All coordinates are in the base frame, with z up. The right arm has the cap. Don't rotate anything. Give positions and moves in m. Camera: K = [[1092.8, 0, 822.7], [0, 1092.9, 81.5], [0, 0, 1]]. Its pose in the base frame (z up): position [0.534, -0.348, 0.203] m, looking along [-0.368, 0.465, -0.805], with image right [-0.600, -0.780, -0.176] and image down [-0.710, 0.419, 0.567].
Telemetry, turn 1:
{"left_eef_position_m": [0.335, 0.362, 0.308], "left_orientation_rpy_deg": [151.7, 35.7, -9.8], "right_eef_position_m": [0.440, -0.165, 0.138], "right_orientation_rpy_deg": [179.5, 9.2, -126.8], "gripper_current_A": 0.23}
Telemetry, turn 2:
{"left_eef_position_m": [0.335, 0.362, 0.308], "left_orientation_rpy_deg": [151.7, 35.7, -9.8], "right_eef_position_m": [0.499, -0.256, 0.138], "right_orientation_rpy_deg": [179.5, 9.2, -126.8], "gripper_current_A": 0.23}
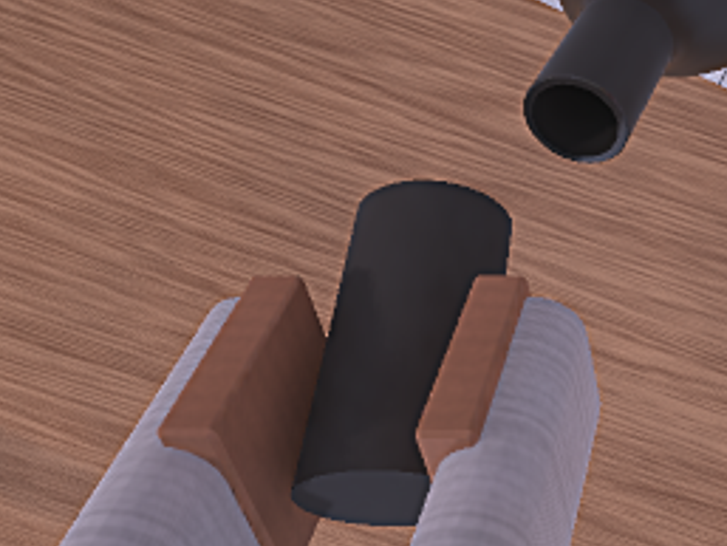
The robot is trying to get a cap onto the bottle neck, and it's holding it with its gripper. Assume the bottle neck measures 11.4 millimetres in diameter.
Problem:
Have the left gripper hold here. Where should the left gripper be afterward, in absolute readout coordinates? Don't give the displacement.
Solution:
[0.335, 0.362, 0.308]
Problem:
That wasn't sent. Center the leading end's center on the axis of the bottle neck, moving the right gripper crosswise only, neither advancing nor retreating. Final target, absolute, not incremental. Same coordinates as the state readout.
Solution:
[0.499, -0.275, 0.138]
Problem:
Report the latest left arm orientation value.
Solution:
[151.7, 35.7, -9.8]
